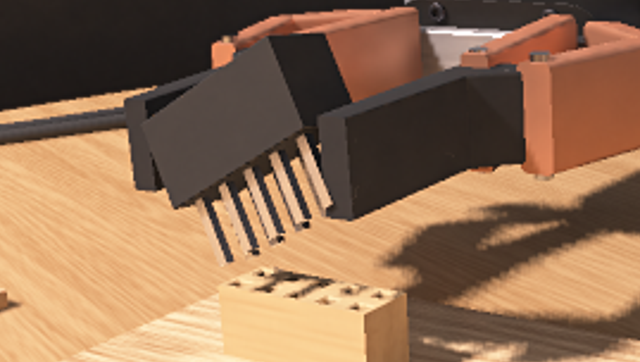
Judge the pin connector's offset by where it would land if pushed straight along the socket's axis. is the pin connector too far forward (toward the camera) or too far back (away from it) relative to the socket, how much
too far forward, 5.1 mm

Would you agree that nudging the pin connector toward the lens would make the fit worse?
Yes

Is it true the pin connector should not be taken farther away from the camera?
No

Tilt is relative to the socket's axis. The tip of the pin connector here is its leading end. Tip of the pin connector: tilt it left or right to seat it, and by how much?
Left by 17.9°

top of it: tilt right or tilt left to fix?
right

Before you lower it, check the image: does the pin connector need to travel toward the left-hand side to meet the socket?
No

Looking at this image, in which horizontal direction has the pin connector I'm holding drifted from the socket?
To the left.

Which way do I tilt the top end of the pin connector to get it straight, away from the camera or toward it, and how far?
Toward the camera, 24.0 degrees
